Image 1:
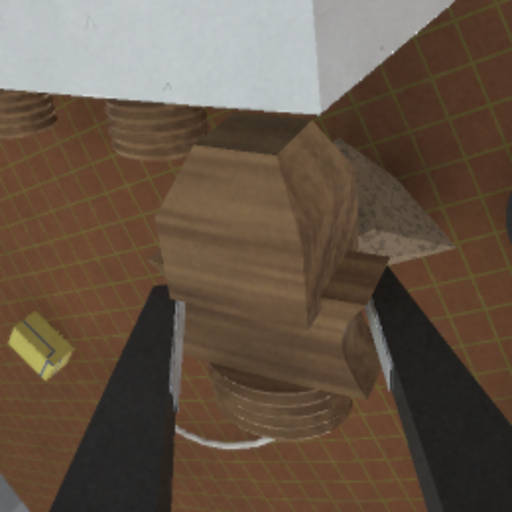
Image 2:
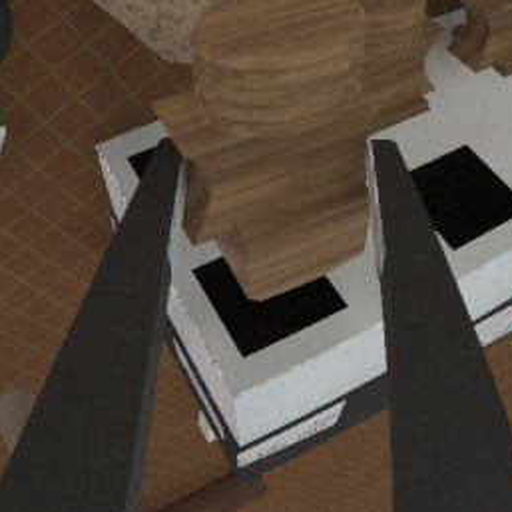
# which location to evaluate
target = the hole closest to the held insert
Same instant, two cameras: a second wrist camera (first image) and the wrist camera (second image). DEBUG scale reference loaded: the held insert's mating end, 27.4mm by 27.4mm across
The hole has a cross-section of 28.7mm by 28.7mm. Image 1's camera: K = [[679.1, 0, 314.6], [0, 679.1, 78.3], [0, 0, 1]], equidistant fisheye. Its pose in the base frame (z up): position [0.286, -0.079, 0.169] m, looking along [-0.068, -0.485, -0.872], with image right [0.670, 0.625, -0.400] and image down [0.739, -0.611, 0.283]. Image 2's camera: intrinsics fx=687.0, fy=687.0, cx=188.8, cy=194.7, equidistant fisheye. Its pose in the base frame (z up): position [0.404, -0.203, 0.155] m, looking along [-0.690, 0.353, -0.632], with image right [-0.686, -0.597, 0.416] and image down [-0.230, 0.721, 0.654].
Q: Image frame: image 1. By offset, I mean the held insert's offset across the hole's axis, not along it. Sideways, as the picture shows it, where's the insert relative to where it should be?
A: Too far left
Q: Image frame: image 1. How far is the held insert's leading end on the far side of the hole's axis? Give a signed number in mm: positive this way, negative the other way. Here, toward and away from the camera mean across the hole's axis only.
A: -1
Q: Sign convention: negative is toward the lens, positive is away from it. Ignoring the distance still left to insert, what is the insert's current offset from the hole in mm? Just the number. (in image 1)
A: -1
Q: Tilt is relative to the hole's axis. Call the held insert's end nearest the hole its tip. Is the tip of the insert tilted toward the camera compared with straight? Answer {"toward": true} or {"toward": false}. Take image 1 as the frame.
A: {"toward": true}
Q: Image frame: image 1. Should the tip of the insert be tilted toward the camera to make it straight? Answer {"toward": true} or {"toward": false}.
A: {"toward": false}
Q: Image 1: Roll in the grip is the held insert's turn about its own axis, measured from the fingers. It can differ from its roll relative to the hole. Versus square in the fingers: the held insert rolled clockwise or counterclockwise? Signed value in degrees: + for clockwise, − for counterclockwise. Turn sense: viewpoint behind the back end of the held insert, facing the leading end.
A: -28
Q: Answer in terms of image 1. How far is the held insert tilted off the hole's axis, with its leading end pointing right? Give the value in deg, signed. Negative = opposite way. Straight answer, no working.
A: 1
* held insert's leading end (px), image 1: (254, 132)
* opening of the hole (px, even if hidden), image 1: (260, 63)
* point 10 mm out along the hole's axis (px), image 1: (266, 119)
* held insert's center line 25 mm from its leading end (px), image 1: (265, 253)
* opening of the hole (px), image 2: (268, 288)
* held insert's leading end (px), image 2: (277, 264)
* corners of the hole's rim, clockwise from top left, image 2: (191, 269), (289, 225), (348, 306), (243, 358)
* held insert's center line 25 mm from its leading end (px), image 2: (278, 188)
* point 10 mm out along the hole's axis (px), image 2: (267, 264)
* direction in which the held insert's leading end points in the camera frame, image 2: [0.08, 0.69, 0.72]
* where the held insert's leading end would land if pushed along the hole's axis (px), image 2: (277, 291)
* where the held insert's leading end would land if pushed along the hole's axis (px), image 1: (247, 66)
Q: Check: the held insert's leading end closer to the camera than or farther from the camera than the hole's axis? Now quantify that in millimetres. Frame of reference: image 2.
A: 1 mm closer
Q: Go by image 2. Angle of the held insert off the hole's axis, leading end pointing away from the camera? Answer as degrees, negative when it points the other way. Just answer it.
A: -3
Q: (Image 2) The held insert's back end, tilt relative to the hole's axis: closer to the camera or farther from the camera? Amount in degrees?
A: 3° farther
